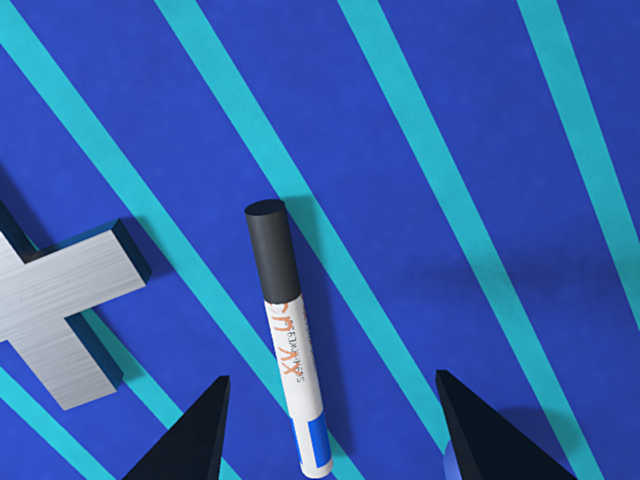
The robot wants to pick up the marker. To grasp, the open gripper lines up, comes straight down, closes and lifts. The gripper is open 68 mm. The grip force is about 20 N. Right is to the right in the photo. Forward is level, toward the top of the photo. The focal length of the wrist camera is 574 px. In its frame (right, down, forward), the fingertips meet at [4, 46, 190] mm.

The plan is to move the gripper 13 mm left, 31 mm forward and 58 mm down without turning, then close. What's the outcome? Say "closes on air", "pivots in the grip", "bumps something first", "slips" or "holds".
holds
